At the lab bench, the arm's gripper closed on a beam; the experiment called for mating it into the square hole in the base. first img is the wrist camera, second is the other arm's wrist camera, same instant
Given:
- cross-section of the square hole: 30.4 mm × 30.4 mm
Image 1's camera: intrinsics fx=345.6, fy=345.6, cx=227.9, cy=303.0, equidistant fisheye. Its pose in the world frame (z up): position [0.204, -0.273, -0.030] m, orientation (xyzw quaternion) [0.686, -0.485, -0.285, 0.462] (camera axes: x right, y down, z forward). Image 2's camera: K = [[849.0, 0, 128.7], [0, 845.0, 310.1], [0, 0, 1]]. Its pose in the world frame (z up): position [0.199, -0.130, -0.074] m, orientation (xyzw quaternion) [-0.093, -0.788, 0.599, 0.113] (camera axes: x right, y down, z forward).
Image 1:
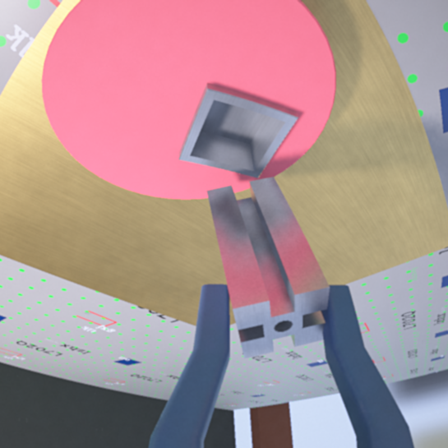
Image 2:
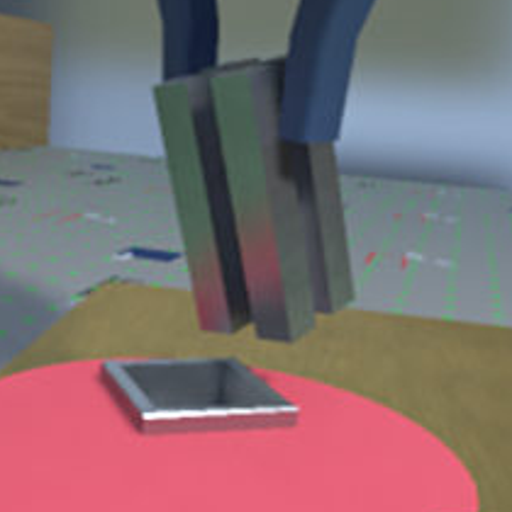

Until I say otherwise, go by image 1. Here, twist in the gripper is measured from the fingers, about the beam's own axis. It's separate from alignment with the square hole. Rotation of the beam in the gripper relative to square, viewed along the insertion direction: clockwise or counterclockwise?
Counterclockwise

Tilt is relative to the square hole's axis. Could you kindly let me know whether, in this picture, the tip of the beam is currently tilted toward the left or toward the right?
The tip is tilted toward the left.

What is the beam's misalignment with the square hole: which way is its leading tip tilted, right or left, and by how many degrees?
Left, 8 degrees

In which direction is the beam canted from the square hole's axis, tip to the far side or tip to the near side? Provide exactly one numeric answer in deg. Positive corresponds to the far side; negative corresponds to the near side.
+15

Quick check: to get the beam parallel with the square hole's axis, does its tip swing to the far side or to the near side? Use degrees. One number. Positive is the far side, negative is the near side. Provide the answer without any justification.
-15

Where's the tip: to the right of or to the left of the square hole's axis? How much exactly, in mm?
Right, 0.1 mm

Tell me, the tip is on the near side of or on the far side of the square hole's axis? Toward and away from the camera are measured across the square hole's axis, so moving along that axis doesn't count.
Far side

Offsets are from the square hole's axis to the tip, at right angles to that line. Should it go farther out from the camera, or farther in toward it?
Farther in toward the camera, 32.5 mm.

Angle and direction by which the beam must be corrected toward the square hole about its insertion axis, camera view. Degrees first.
29° clockwise
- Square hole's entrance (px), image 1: (236, 138)
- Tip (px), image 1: (244, 210)
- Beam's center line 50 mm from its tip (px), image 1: (271, 289)
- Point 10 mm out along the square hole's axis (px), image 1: (237, 153)
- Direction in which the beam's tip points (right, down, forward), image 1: [-0.16, -0.76, 0.63]
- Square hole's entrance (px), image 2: (194, 382)
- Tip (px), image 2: (277, 314)
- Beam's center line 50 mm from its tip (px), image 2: (247, 133)
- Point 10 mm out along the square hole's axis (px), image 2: (197, 344)
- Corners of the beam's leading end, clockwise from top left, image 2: (200, 330), (265, 290), (355, 299), (292, 343)
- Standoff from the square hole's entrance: 13.1 mm
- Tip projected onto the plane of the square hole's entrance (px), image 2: (272, 360)
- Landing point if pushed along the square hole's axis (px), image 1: (242, 190)

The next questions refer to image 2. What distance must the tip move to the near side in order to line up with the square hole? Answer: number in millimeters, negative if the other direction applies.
+26.0

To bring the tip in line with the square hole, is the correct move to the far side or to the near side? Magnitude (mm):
Near side, 26.0 mm
